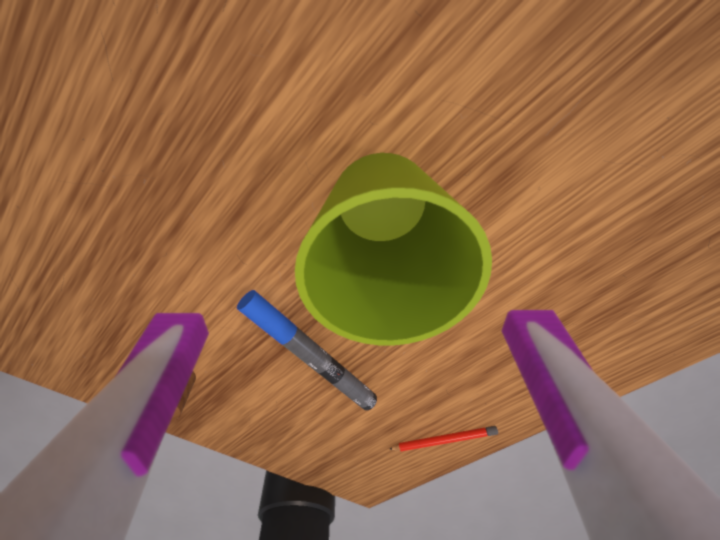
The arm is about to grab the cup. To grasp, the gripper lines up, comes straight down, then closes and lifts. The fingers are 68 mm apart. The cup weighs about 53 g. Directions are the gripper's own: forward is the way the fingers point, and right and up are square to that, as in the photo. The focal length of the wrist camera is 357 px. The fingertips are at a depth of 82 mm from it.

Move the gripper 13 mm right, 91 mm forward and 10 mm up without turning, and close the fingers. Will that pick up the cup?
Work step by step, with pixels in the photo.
Open fingertips: [304, 150] and [467, 150]
Their height above the table: 33 mm
Way in: clear.
The fingers overlap it by 38 mm from their tips.
They meet a corner or a slope.
That's too steep for friction to hold.
Answer: No

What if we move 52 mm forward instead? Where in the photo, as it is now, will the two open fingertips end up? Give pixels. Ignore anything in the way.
[256, 215] and [452, 214]

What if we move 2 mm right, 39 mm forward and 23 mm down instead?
[265, 291] and [457, 289]

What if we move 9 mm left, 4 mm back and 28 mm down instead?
[195, 411] and [451, 408]

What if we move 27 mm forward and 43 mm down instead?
[261, 356] and [450, 354]

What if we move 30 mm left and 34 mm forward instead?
[143, 244] and [367, 242]

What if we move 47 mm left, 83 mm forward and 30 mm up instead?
[131, 103] and [319, 102]
